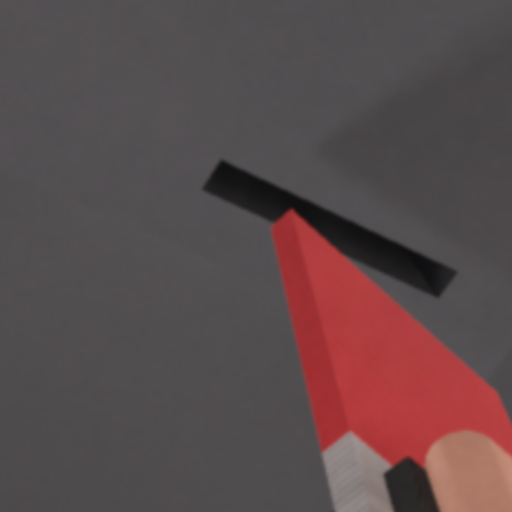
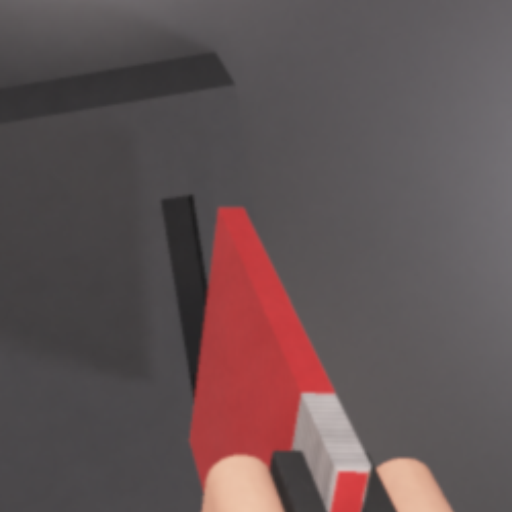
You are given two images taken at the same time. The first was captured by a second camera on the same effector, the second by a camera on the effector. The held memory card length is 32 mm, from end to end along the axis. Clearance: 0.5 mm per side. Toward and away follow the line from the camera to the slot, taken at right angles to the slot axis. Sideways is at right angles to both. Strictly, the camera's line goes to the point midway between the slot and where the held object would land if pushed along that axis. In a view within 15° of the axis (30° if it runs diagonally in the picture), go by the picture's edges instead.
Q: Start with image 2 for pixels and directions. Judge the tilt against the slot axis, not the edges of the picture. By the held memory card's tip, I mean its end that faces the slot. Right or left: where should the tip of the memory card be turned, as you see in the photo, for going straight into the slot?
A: right
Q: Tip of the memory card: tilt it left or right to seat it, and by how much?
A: Right by 3°
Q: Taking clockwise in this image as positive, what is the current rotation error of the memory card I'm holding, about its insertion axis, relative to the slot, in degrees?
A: +13°
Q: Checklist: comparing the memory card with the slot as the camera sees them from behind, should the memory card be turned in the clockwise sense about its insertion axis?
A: No
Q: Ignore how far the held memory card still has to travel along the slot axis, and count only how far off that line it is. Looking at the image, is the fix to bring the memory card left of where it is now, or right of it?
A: The fix is to bring it left.
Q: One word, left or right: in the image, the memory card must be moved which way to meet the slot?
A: left
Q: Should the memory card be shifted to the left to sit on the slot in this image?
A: Yes
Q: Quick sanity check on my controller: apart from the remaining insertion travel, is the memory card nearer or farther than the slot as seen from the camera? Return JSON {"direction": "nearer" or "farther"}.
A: {"direction": "nearer"}
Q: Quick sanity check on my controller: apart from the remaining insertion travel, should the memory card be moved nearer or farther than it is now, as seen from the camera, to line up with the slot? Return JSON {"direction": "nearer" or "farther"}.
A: {"direction": "farther"}
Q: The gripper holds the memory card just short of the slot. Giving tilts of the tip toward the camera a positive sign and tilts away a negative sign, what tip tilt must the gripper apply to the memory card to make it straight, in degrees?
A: -9°
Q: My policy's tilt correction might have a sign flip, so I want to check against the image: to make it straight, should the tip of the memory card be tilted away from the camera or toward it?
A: The tip should be tilted away from the camera.
